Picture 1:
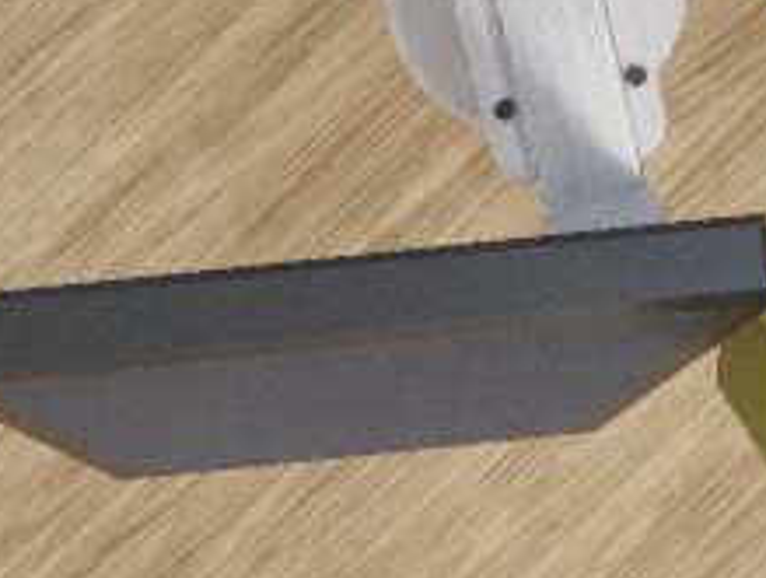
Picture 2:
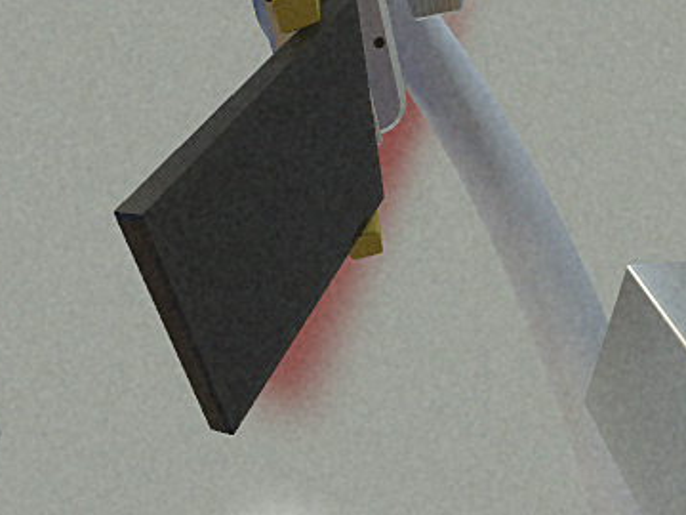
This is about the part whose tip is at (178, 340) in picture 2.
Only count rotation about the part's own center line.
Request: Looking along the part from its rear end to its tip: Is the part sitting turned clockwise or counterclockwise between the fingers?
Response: counterclockwise
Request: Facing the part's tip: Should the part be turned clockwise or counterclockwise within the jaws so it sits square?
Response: counterclockwise
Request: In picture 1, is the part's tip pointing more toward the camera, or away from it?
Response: away
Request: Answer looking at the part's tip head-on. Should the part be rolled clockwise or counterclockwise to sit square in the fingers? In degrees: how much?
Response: counterclockwise, 5.8°
